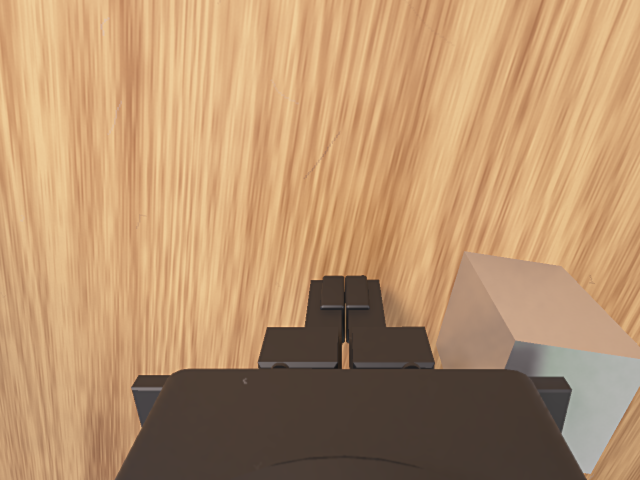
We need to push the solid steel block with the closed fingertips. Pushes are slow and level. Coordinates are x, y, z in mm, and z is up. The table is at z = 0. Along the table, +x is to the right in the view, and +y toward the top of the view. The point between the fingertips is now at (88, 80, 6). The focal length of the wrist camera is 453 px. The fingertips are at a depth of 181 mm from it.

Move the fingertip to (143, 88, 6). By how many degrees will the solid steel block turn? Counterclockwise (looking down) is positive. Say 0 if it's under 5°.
-26
